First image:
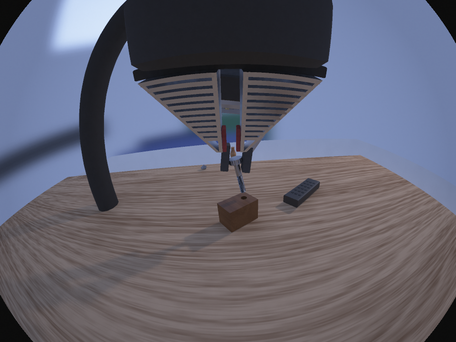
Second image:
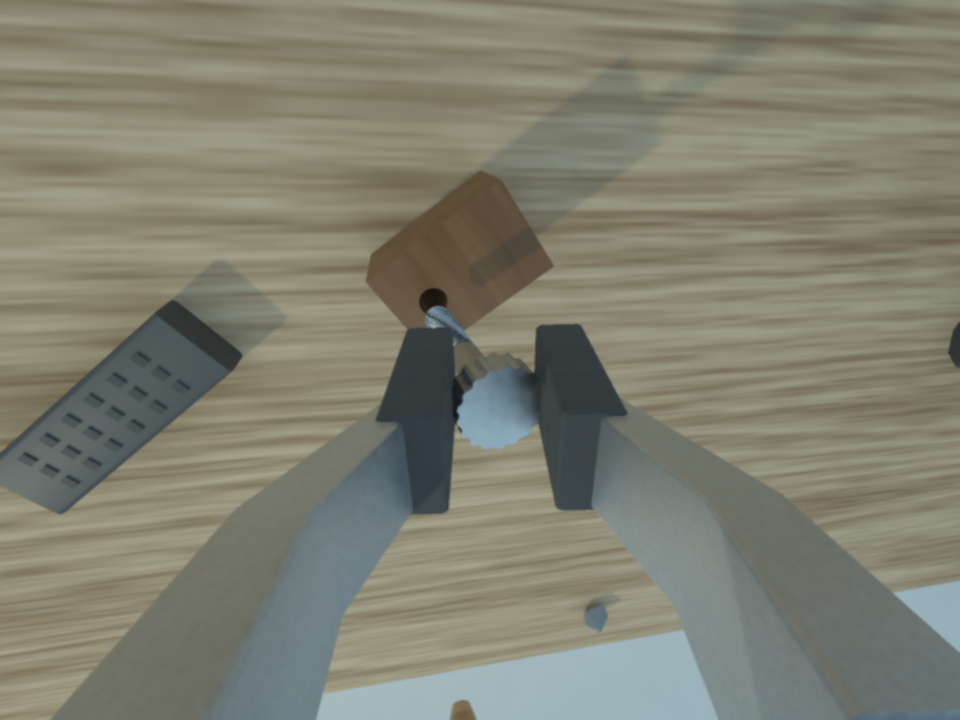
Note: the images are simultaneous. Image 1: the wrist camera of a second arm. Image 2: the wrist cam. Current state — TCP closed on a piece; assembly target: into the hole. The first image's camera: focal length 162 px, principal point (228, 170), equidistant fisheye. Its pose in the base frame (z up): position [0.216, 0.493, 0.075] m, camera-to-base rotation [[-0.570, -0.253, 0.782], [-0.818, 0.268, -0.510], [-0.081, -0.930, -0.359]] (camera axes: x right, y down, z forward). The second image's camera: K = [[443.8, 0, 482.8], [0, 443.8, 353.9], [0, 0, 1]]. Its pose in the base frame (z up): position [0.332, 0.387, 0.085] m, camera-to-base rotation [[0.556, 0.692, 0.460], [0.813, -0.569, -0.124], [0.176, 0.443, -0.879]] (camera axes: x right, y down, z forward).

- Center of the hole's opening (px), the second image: (433, 301)
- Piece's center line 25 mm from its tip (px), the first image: (239, 176)
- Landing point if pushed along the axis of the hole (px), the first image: (243, 197)
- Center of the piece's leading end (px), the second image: (437, 318)
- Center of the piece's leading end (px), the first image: (243, 191)
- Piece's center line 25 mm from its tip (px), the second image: (462, 353)
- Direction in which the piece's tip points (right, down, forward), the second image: [-0.34, -0.42, 0.84]
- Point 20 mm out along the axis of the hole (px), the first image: (243, 185)
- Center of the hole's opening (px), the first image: (243, 197)
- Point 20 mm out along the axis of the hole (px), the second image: (439, 326)
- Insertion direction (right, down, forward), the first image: [0.08, 0.93, 0.36]
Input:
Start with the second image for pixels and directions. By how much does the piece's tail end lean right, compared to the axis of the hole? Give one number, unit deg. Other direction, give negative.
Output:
+10
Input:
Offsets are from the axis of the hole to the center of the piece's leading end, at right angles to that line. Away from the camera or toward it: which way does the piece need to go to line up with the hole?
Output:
toward
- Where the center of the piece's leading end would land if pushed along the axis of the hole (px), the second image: (434, 307)
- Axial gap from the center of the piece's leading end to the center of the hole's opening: 10 mm
